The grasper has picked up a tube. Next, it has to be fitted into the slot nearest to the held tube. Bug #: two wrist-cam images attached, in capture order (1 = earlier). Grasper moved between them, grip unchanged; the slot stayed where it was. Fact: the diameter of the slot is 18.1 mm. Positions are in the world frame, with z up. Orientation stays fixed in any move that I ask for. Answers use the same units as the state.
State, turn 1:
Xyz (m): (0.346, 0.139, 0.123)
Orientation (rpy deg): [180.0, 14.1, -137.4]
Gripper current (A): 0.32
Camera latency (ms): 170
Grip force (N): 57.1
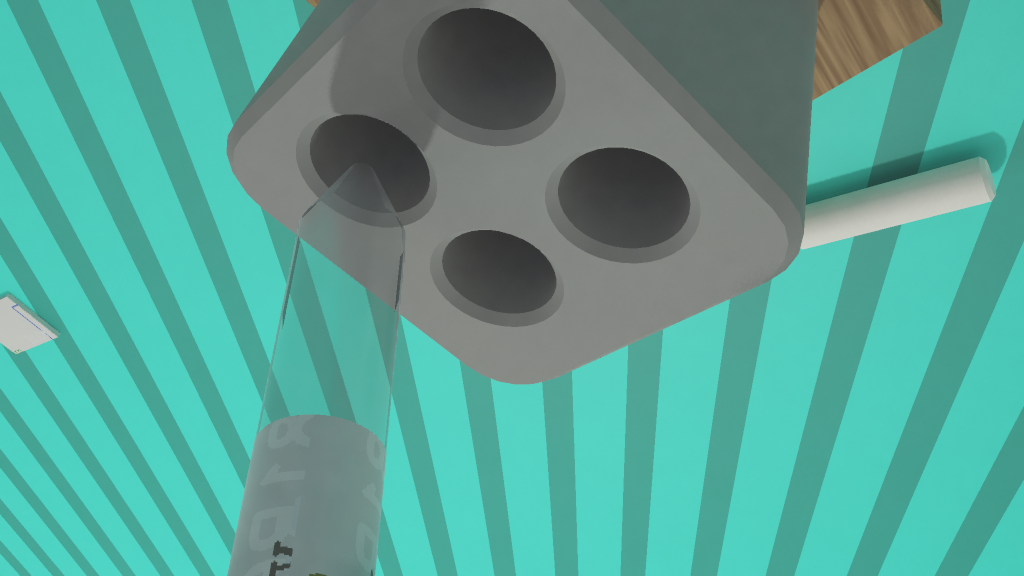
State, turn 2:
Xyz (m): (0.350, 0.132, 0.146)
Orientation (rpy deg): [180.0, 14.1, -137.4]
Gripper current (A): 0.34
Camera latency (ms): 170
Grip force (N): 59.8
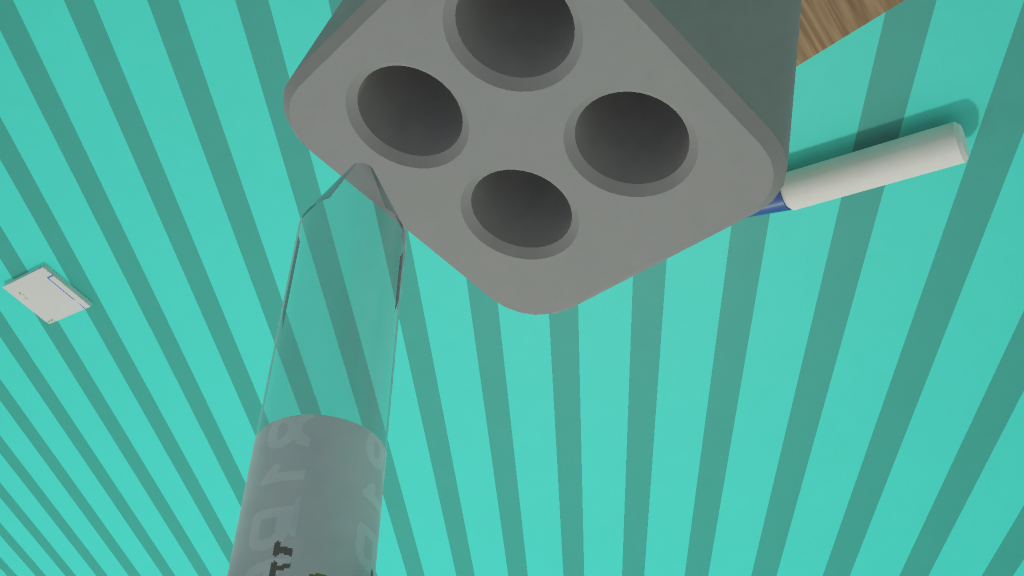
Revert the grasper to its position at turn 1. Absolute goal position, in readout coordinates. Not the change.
(0.346, 0.139, 0.123)
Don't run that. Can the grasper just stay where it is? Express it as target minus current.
(0.000, 0.000, 0.000)
